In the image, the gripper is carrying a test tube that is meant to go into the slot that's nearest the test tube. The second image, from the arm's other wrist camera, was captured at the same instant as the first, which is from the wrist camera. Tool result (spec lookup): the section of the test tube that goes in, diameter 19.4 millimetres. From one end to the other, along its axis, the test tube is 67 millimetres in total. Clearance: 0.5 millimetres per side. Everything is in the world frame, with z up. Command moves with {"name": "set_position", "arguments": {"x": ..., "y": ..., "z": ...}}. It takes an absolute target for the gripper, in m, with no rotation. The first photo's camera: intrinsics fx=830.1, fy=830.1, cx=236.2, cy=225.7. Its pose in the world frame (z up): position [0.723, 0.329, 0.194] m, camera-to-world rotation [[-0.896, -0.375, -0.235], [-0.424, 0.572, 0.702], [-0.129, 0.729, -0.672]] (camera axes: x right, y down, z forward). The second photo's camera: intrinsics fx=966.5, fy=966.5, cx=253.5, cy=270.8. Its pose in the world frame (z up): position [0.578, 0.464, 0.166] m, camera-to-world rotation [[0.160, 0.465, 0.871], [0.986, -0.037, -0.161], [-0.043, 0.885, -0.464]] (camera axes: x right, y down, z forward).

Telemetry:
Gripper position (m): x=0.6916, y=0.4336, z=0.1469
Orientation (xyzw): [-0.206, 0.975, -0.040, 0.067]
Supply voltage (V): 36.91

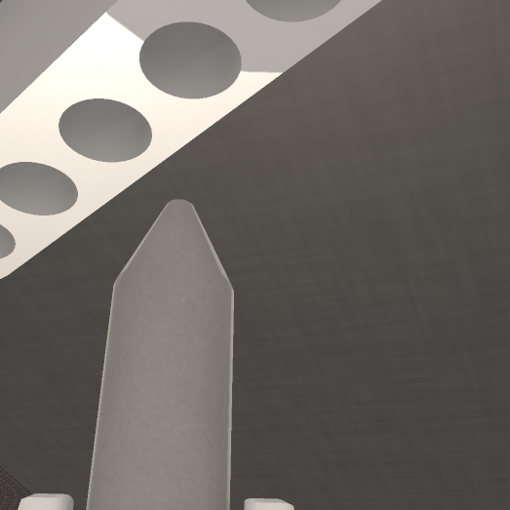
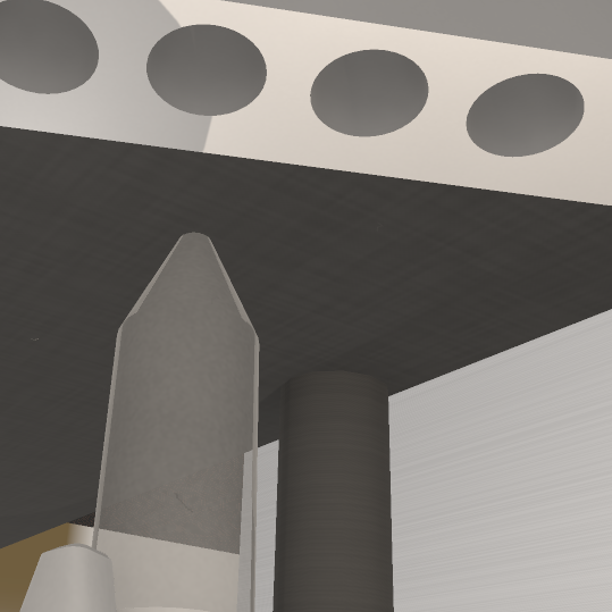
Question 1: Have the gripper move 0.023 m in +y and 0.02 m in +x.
{"name": "set_position", "arguments": {"x": 0.7116, "y": 0.4566, "z": 0.1469}}
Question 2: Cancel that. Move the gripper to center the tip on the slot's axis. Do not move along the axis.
{"name": "set_position", "arguments": {"x": 0.6916, "y": 0.4336, "z": 0.1469}}
